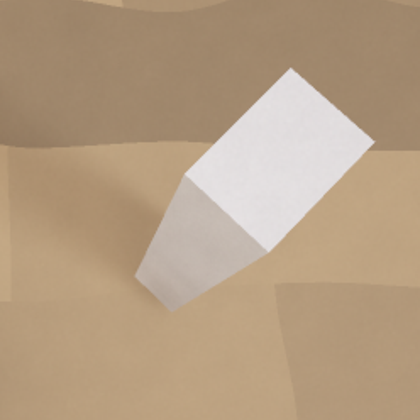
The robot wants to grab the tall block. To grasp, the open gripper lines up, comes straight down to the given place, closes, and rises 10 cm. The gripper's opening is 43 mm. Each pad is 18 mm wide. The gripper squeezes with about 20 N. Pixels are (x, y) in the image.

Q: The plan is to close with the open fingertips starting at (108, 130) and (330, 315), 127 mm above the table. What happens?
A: The fingers miss it, and close on air.
